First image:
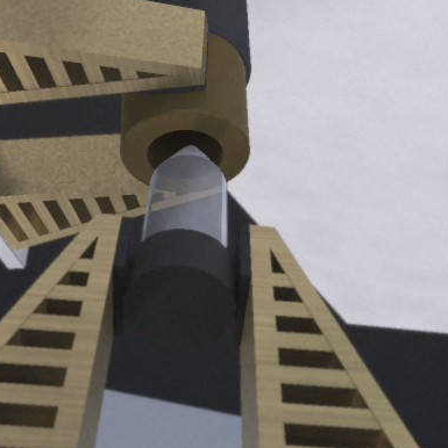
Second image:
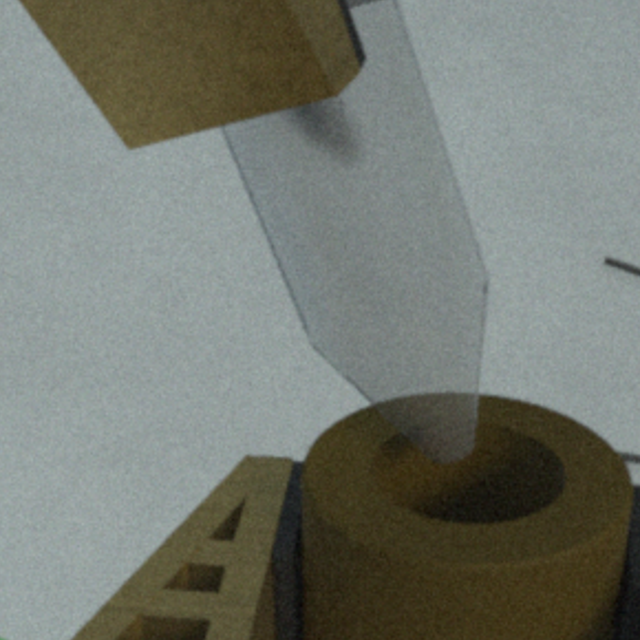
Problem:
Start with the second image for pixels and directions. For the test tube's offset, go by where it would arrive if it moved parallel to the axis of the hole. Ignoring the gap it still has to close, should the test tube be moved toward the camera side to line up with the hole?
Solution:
Yes
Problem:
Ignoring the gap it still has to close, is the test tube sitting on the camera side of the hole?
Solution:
No
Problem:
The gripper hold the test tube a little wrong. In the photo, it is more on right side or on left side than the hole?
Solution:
Left side
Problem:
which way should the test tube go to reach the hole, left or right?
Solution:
right
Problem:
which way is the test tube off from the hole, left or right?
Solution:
left
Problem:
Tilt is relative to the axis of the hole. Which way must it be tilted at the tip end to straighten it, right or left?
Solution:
left
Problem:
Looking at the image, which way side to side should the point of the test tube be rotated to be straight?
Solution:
Left
